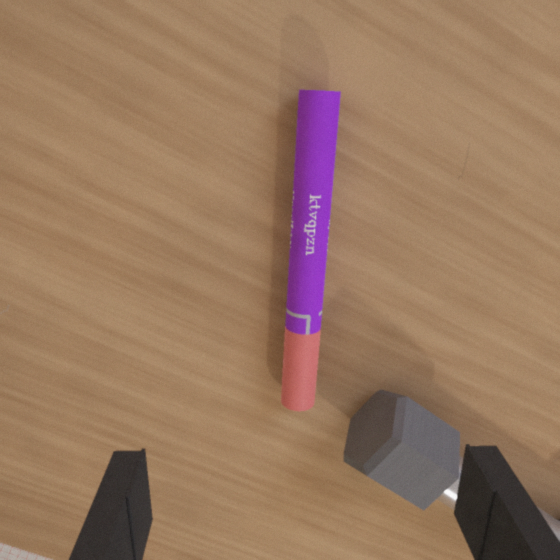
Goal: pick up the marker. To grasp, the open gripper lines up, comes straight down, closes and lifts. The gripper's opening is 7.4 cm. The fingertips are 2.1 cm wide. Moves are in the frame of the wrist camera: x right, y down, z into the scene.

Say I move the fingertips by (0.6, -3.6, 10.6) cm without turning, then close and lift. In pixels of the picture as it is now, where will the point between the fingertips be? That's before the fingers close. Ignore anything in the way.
(305, 306)

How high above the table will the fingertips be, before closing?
0.5 cm

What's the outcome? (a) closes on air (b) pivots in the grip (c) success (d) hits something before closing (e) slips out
c

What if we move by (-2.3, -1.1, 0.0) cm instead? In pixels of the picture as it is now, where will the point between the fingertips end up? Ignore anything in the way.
(211, 434)

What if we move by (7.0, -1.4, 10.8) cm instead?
(447, 354)

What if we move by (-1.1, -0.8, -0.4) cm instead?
(256, 456)
